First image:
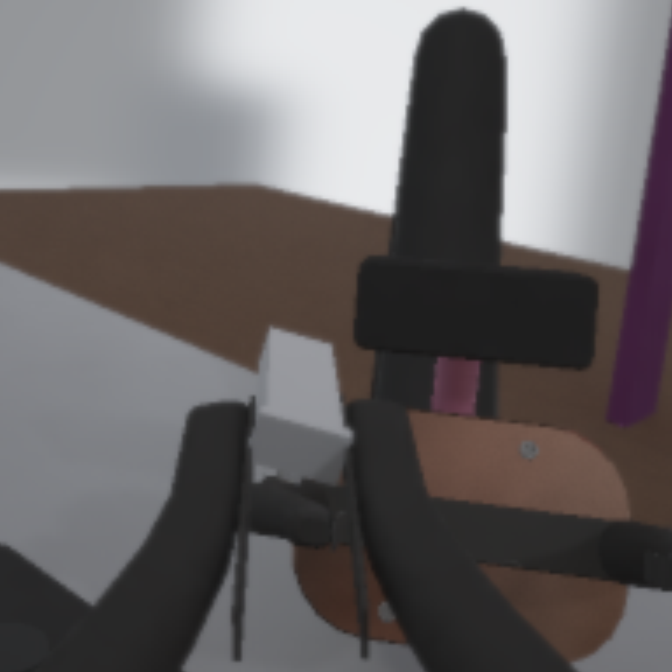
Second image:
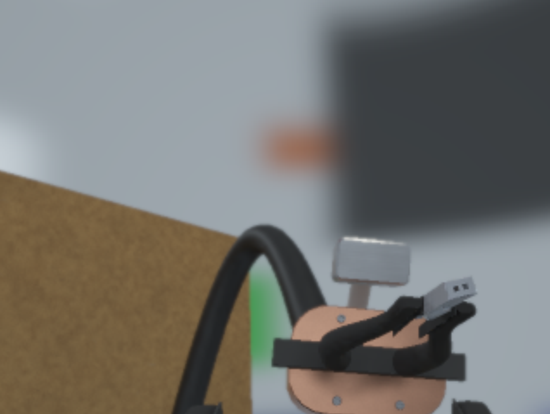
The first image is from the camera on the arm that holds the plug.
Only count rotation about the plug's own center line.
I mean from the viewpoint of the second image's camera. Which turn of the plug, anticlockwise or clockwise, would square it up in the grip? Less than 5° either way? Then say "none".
Clockwise
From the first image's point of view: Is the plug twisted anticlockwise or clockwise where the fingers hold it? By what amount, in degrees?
Clockwise, 18°
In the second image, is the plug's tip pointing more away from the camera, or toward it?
Toward
